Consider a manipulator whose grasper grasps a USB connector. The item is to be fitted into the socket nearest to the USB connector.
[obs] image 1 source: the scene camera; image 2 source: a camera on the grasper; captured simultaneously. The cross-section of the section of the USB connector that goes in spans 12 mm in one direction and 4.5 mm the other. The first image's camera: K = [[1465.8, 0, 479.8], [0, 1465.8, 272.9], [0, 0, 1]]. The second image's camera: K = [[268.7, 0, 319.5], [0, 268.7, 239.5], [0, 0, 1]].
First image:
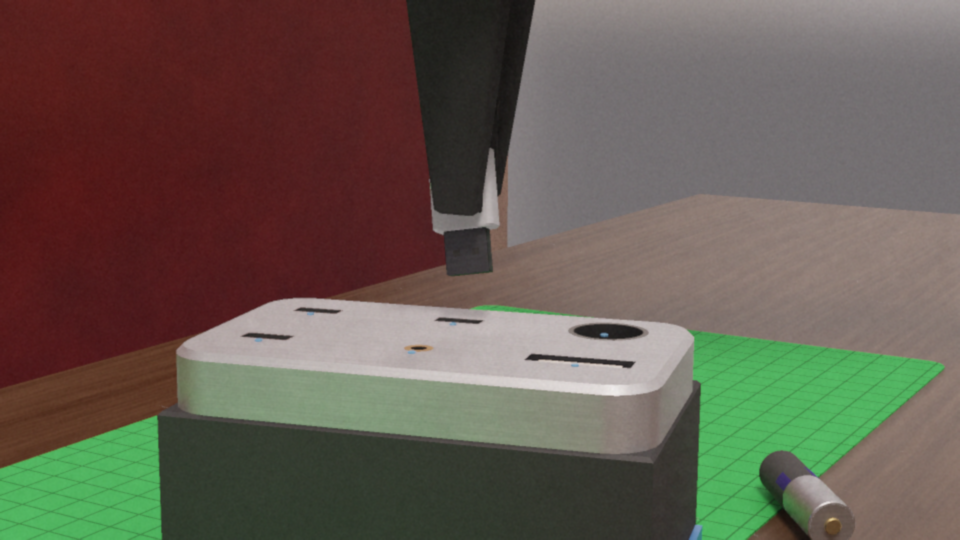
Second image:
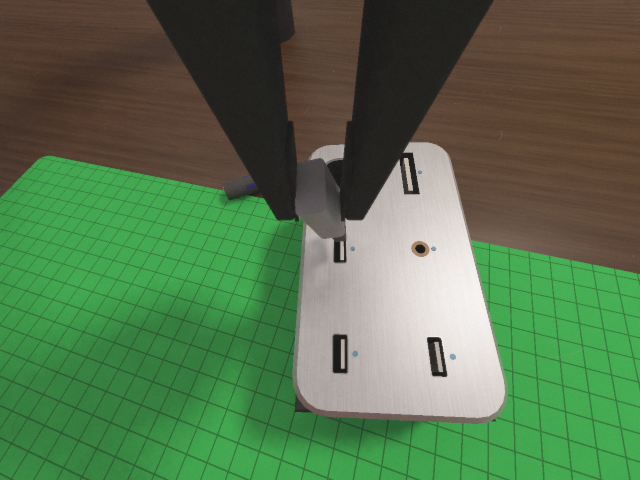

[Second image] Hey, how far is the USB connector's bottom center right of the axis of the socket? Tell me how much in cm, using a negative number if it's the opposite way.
0.0

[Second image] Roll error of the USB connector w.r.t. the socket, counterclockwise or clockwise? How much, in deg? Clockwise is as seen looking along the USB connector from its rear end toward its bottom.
counterclockwise, 2°

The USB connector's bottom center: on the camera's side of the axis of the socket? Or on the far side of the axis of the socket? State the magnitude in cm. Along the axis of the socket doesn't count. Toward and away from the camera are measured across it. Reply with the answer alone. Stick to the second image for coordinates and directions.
far side, 0.3 cm

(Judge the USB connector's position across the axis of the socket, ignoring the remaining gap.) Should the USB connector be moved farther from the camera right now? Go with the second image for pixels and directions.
No

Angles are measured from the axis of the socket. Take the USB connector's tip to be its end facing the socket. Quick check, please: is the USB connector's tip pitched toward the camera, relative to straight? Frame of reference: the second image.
No

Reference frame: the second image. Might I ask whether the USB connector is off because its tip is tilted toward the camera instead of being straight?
No

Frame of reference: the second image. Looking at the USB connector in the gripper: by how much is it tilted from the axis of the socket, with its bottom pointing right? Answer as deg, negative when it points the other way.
14

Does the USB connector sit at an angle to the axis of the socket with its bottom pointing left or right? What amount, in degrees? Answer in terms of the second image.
right, 14°

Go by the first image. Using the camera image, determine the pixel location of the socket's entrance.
(459, 320)

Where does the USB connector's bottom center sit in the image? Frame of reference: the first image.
(469, 273)

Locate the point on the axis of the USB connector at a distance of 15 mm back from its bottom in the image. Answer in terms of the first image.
(465, 219)

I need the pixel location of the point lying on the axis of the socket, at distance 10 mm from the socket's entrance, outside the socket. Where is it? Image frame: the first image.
(459, 284)

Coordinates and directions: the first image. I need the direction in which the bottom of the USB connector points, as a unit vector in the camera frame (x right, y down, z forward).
[0.08, 0.99, -0.10]

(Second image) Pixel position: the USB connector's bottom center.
(340, 227)

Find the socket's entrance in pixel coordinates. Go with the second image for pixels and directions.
(340, 248)

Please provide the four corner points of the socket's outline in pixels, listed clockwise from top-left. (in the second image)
(334, 235), (345, 235), (346, 262), (333, 262)

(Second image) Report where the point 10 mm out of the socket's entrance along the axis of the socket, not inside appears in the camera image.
(340, 237)

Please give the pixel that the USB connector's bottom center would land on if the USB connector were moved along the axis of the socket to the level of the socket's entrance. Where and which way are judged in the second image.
(340, 242)

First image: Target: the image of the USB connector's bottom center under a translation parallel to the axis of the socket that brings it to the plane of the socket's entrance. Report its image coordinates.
(469, 321)

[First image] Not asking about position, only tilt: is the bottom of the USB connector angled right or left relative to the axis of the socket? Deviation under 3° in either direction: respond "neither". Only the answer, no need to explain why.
right

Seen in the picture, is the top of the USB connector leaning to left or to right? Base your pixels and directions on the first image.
left
